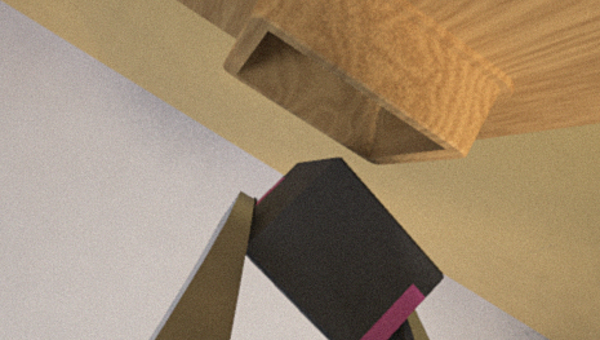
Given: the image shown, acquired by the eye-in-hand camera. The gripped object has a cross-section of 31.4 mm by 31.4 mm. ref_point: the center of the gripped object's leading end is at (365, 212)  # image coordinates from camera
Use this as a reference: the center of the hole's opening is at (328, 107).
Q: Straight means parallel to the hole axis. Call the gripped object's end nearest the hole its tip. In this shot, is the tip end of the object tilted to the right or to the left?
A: It's tilted to the right.
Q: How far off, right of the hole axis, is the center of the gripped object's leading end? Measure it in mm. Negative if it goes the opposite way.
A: 17
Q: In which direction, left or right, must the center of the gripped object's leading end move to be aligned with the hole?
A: Left
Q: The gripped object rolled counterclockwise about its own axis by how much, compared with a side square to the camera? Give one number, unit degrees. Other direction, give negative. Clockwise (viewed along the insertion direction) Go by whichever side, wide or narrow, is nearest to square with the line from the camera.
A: -17
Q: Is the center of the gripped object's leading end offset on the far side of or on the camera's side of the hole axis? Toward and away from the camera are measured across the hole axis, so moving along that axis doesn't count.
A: Far side
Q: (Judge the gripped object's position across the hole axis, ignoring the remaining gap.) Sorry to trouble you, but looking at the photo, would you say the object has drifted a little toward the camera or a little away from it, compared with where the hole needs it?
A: away
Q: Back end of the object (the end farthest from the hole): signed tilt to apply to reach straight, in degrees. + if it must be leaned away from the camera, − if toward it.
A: 4°
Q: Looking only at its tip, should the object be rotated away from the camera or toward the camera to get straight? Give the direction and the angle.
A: Toward the camera, 4°
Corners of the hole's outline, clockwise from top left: (268, 30), (446, 149), (368, 158), (236, 74)
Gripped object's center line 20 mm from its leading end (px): (299, 279)
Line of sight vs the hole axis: 75°
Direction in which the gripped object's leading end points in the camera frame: [0.70, -0.69, 0.18]
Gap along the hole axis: 12 mm
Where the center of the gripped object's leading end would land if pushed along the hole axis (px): (391, 163)
